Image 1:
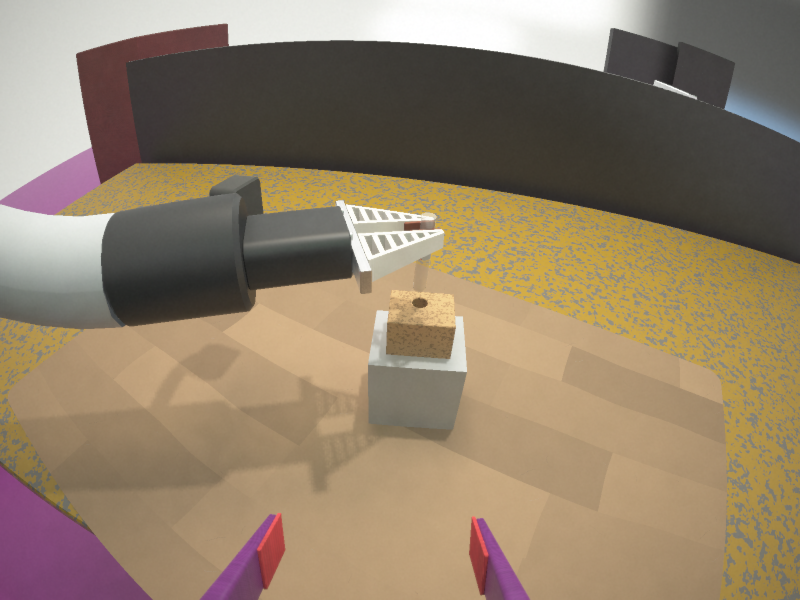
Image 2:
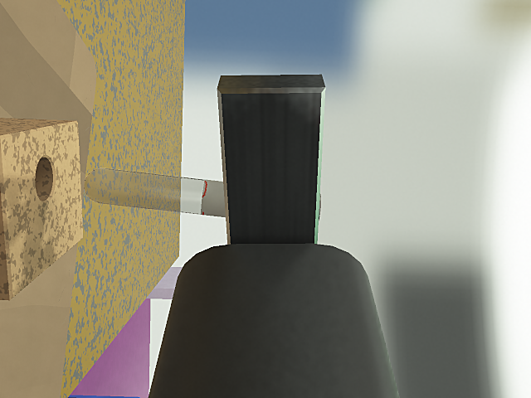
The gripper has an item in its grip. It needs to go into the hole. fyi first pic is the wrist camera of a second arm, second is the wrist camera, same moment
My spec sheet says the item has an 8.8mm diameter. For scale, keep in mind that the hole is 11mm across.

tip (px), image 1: [418, 290]
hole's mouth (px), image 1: [419, 302]
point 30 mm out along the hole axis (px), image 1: [423, 265]
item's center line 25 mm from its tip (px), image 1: [422, 261]
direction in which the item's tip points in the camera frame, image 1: [-0.08, 0.73, 0.68]
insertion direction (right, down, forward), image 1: [-0.05, 0.79, 0.61]
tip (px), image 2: [84, 183]
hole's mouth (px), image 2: [45, 179]
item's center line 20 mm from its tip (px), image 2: [166, 192]
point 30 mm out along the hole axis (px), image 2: [166, 183]
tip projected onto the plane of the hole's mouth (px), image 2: [43, 182]
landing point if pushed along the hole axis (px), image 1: [417, 302]
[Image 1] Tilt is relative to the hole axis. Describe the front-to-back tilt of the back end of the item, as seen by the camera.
Leaning toward the camera
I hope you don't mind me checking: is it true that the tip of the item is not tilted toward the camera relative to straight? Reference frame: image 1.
Yes
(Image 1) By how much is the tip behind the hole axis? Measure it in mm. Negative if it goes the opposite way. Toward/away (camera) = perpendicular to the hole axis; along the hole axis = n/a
-0.5
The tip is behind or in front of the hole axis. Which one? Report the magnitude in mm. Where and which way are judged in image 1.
0.5 mm in front
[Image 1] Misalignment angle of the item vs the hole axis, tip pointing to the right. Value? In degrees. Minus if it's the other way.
-2
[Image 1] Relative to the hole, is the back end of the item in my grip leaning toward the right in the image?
Yes
